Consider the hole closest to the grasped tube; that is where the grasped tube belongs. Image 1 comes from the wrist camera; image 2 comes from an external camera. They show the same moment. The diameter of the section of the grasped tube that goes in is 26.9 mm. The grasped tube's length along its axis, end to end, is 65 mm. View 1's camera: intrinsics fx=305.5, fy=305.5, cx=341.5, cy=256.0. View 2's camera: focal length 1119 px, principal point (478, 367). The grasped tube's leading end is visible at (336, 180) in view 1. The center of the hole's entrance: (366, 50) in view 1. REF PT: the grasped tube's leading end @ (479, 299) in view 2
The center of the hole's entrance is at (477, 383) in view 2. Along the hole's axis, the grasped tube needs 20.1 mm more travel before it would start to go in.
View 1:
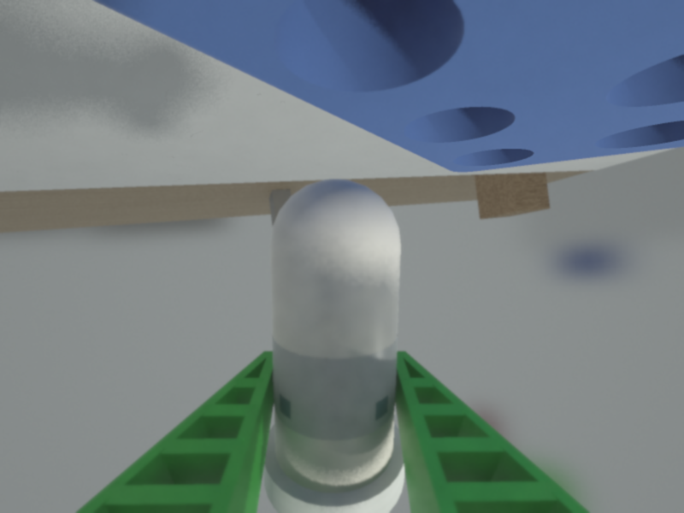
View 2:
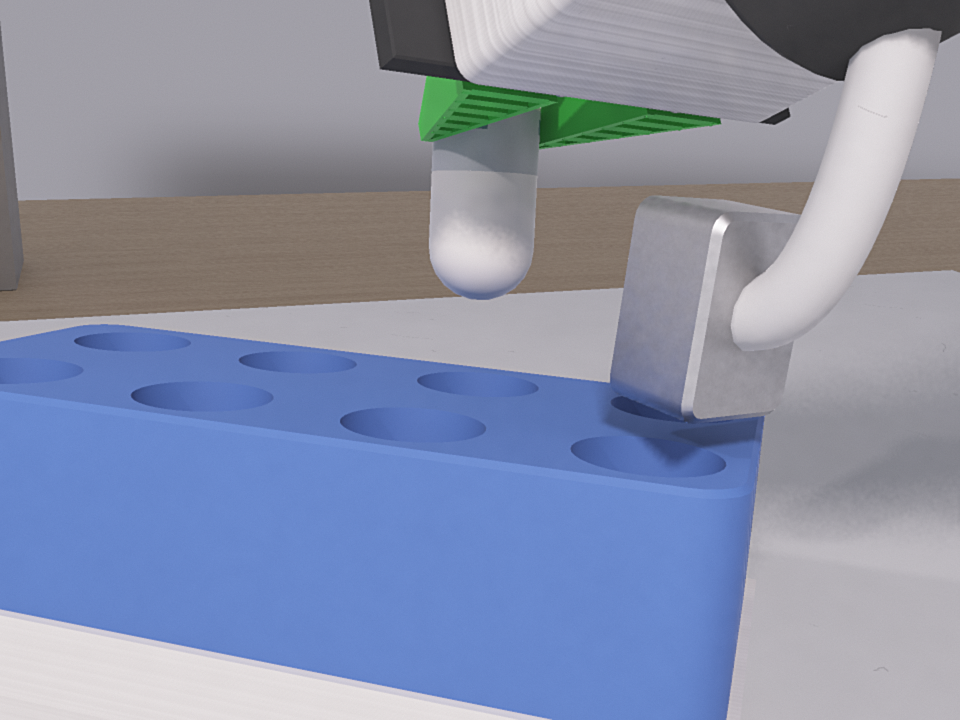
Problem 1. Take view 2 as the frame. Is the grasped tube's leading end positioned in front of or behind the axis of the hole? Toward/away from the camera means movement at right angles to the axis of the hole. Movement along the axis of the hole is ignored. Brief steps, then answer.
View 2: tip at (479, 299), hole at (477, 383)
View 1: tip at (336, 180), hole at (366, 50)
Let g be the gap along the axis, d the offset away from view 2's camera, and s the offset to the right in view 2
s ≈ -1.2 mm
In view 2 it looks 21.8 mm out along the axis: 0.98 g + 0.2 d = 21.8
In view 1 it looks -6.3 mm across the axis (right is positive): -0.67 d - 0.74 s = -6.3
Solving: g = 20.1 mm, d = 10.7 mm
=> Behind
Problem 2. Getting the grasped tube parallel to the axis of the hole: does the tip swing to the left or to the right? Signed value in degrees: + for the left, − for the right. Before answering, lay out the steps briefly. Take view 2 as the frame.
Tip at (479, 299)
30 mm back along its center line: (484, 181)
If it were straight, that would be at (487, 181)
The difference has a component of 2.8 px to the left
At about 3.94 px/mm, that's 2.8 / 3.94 = 0.7 mm
Its tail end leans asin(0.7 / 30) = 1° that way, so its tip points to the right
=> +1
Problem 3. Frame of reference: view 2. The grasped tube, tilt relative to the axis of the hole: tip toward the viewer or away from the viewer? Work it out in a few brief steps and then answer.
If it were straight, the grasped tube would be seen about 83° from end-on
It's seen about 87° from end-on
Its tail end leans 87 - 83 = 4° away from the viewer, so its tip points toward the viewer
=> Toward
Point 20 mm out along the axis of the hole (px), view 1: (367, 171)
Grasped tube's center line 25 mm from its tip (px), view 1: (335, 299)
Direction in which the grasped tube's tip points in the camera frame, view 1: [0.01, -0.99, -0.14]
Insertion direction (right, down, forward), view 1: [-0.01, -1.00, -0.08]
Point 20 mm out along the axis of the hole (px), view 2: (483, 305)
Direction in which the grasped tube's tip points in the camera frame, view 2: [-0.04, 0.99, 0.12]
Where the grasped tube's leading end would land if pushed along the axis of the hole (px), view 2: (473, 375)
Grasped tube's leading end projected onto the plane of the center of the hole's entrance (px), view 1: (335, 77)
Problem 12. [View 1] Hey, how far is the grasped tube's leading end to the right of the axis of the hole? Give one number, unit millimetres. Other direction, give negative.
-5.8
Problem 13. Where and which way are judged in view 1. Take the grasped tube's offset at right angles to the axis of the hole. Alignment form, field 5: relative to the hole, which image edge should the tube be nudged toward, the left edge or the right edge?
Right edge
